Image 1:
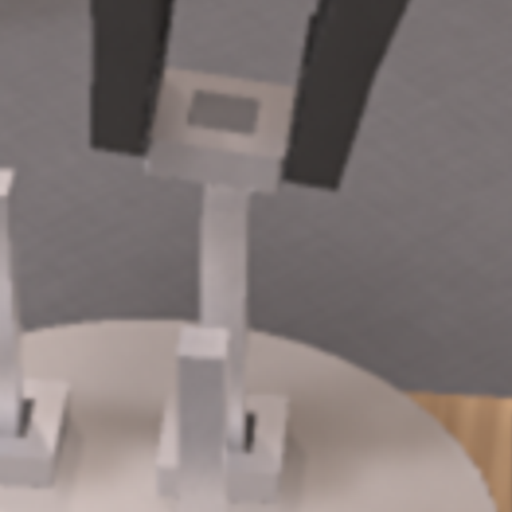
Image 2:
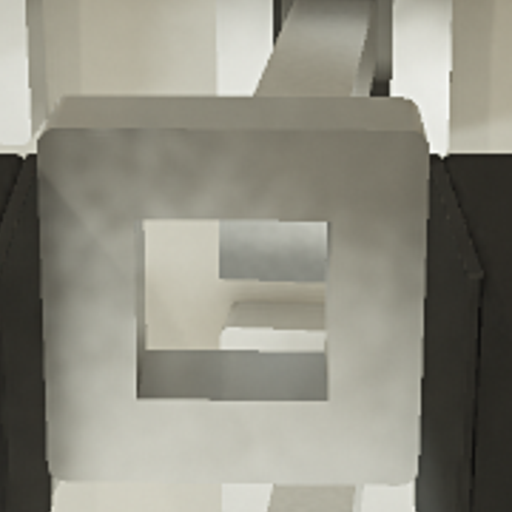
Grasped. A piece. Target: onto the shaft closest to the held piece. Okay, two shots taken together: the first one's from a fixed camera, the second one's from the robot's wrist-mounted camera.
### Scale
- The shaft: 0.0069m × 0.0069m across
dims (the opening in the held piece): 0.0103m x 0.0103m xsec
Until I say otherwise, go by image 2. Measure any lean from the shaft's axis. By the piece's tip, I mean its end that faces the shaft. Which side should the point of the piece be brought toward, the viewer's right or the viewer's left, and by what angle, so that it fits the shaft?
The viewer's right, 6°

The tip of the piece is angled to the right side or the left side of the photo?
It is angled to the left side.

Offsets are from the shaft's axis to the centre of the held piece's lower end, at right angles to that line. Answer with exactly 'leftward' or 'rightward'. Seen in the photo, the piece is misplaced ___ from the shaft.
leftward

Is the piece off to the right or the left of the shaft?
It's off to the left.

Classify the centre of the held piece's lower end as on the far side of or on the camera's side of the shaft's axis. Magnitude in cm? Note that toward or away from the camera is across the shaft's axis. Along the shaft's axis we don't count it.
camera's side, 0.02 cm

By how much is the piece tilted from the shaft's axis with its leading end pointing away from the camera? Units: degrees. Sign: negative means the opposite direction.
2
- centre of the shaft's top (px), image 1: (226, 196)
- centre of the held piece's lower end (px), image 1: (218, 149)
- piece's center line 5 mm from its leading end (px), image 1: (222, 121)
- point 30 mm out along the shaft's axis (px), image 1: (228, 28)
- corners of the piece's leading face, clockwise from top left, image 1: (161, 103), (289, 123), (278, 196), (145, 175)
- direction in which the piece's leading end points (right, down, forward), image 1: [-0.11, 0.78, 0.61]
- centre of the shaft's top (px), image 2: (274, 229)
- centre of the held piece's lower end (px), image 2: (235, 266)
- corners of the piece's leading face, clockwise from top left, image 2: (51, 93), (420, 95), (409, 431), (62, 426)
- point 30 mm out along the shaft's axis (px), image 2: (203, 456)
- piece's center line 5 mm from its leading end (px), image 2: (233, 299)
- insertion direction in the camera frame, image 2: [0.13, -0.30, 0.94]
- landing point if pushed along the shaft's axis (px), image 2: (252, 218)
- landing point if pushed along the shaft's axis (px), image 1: (218, 193)
